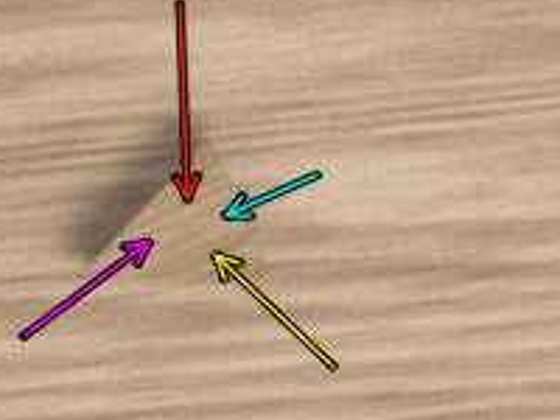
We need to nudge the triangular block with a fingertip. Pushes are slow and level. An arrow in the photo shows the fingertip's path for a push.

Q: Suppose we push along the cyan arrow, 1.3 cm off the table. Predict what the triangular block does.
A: It slides along with almost no turn.

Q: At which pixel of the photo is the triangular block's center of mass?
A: (188, 230)

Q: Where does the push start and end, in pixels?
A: From (317, 174) to (226, 215)
